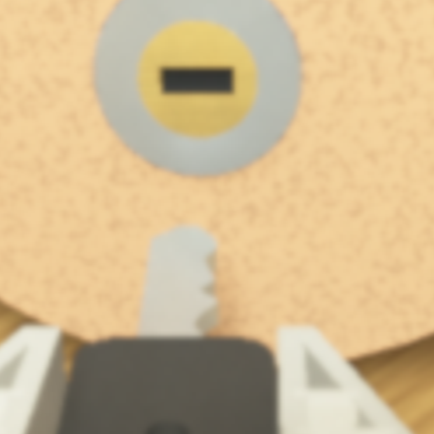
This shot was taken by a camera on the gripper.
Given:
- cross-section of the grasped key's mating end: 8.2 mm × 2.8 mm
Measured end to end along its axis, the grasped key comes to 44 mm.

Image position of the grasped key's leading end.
[188, 236]

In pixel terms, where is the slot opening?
[197, 80]

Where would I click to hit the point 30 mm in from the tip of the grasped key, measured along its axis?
[174, 387]

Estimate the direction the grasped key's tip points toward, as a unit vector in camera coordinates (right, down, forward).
[0.00, -0.62, 0.79]

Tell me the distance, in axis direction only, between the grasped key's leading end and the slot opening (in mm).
11.5 mm

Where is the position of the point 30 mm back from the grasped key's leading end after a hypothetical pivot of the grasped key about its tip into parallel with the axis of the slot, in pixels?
[166, 378]

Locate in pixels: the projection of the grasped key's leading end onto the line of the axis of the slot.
[190, 118]

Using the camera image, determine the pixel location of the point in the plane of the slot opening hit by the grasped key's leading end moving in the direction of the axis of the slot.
[195, 193]

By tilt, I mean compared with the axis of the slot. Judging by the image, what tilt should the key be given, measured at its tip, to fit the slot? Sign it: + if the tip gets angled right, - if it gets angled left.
1.7°

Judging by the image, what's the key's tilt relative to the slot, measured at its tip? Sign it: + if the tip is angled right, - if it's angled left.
-1.7°

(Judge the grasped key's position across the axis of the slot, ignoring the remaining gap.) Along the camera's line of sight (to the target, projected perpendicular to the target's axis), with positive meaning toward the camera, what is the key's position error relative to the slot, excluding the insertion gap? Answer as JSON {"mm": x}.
{"mm": -14.3}

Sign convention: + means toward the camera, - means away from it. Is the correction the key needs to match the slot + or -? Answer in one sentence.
The correction is +.

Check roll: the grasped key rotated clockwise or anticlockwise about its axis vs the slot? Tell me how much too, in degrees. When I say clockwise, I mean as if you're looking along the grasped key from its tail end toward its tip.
0.0 degrees
